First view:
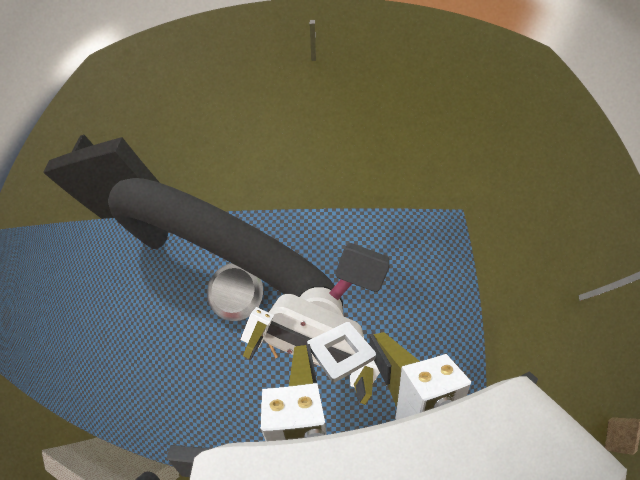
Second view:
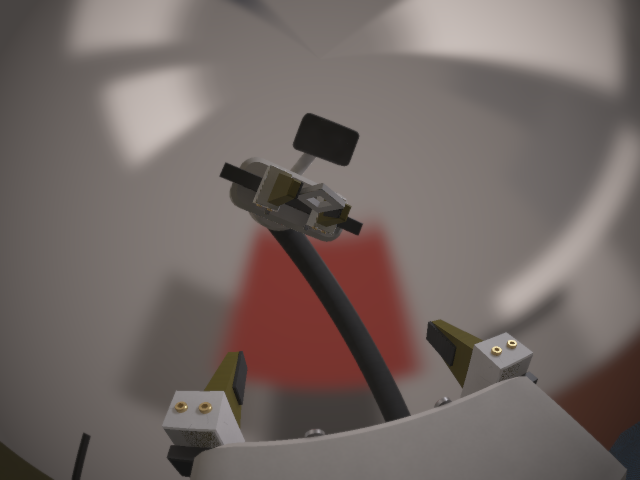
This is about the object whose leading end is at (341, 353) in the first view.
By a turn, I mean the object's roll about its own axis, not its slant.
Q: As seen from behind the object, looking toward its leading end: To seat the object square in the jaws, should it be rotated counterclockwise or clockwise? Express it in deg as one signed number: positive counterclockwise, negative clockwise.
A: -21
